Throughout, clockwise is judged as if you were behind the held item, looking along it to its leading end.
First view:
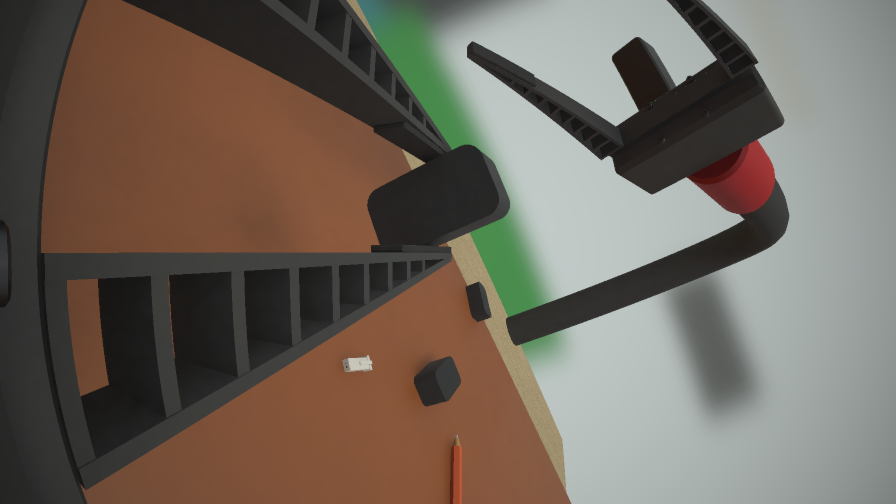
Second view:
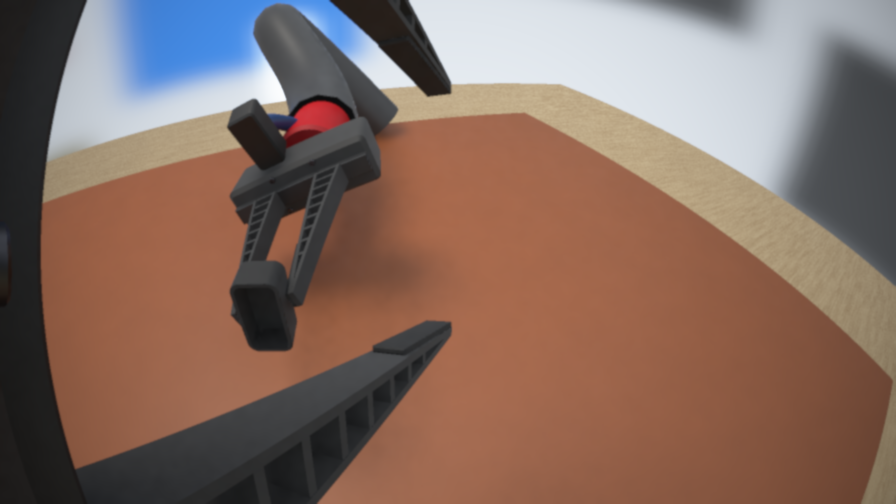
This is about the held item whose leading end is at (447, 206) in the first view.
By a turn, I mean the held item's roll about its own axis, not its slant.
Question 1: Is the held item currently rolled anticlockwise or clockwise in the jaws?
Anticlockwise
